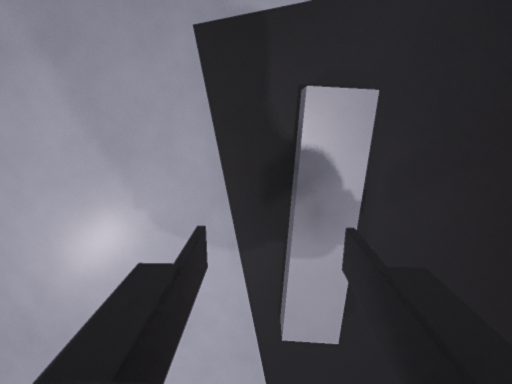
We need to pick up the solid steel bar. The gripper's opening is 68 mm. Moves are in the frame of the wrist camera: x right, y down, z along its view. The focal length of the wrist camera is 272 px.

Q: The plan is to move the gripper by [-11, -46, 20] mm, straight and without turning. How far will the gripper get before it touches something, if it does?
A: About 36 mm

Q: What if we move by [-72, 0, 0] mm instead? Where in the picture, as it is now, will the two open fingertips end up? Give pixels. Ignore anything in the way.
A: [65, 246] and [199, 248]

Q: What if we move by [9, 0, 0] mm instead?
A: [225, 246] and [361, 248]

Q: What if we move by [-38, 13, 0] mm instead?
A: [132, 273] and [267, 275]
